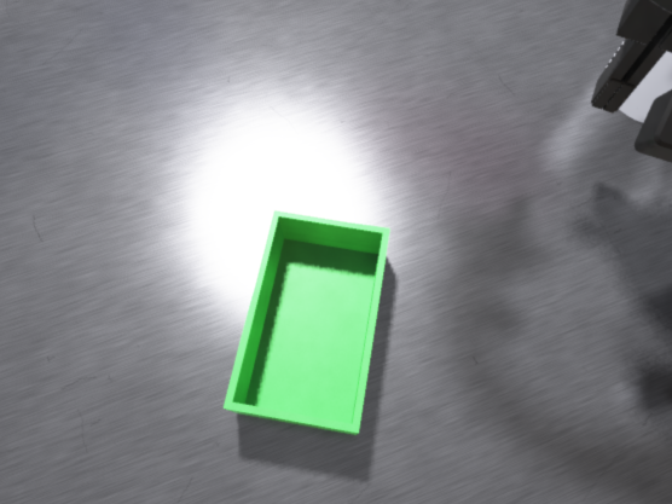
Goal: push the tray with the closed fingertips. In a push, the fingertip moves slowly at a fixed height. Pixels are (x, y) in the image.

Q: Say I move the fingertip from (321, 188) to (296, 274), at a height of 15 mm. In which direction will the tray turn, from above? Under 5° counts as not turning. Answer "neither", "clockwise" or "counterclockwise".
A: counterclockwise

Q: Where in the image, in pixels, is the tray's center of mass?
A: (314, 322)

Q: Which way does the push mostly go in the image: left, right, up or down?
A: down
